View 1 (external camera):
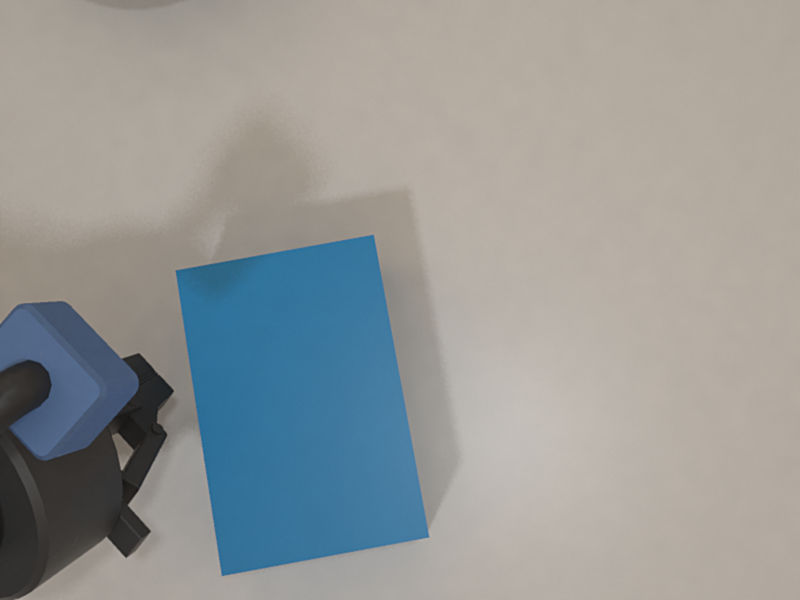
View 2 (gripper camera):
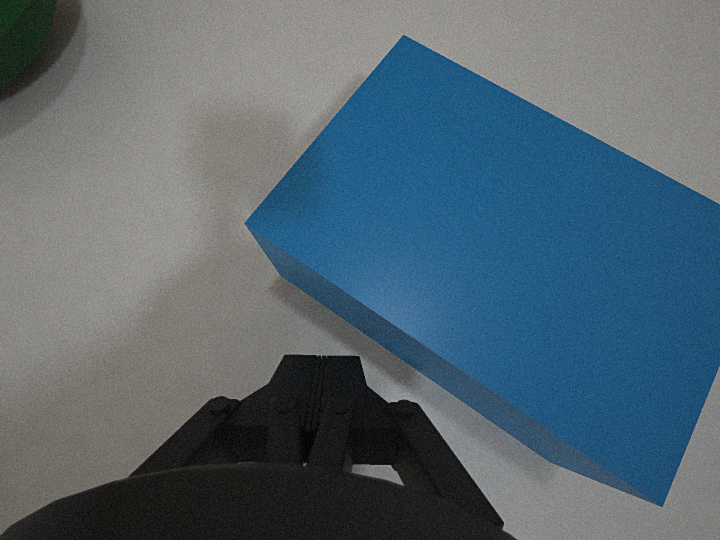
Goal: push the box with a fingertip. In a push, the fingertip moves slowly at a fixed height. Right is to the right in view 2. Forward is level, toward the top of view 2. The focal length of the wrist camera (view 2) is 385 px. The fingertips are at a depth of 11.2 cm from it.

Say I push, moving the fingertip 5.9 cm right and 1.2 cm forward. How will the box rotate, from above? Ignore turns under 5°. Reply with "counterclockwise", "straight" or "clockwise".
counterclockwise

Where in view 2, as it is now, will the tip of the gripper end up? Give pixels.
(517, 330)

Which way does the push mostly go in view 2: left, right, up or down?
right

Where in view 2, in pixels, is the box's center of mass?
(480, 258)

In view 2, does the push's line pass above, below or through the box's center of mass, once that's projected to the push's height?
Below it
